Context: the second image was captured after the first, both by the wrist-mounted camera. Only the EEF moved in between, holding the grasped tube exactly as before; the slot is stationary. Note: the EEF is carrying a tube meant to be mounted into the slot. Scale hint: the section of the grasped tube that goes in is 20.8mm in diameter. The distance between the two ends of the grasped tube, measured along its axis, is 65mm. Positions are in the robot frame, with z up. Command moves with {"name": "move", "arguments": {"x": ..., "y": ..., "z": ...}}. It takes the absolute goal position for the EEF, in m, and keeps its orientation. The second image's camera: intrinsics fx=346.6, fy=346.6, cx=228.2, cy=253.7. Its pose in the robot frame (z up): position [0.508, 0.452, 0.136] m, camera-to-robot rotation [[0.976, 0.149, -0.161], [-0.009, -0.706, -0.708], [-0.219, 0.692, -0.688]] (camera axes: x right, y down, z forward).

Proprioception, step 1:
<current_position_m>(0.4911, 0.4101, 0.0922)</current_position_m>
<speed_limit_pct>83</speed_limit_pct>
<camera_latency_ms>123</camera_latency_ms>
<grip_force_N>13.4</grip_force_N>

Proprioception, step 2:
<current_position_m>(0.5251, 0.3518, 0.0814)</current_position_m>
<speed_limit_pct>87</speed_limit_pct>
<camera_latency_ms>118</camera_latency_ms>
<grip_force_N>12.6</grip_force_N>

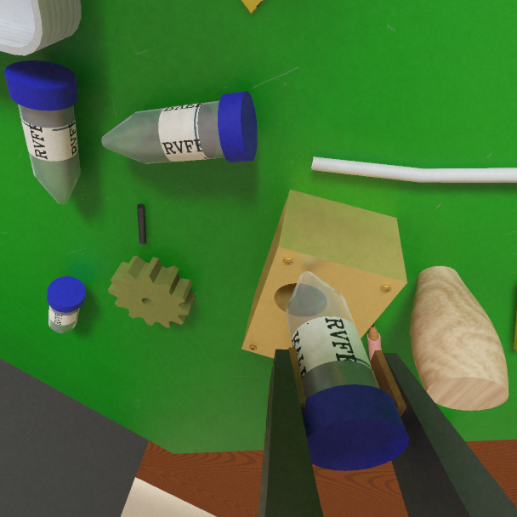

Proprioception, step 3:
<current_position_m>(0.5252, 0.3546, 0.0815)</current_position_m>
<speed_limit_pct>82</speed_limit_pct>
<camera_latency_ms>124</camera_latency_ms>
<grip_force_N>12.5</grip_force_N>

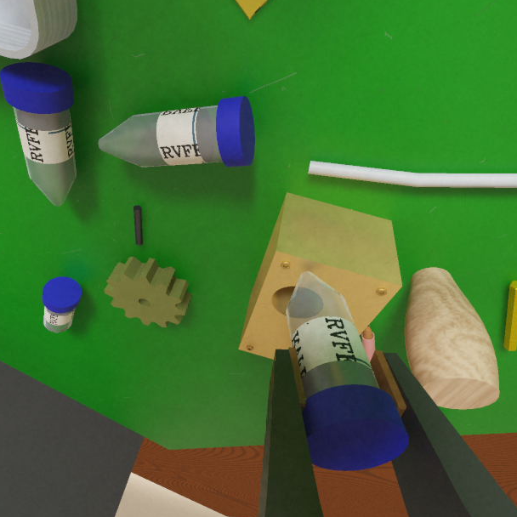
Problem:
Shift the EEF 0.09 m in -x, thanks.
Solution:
{"name": "move", "arguments": {"x": 0.4352, "y": 0.3546, "z": 0.0815}}
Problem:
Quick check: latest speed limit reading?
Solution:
82%
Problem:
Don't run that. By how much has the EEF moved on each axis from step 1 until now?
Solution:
(0.0341, -0.0555, -0.0107)
